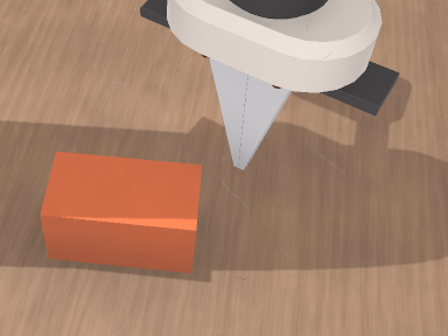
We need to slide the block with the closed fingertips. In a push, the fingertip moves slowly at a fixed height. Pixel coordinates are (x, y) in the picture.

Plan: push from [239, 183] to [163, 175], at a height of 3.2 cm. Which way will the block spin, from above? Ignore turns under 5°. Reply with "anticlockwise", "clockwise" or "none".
anticlockwise
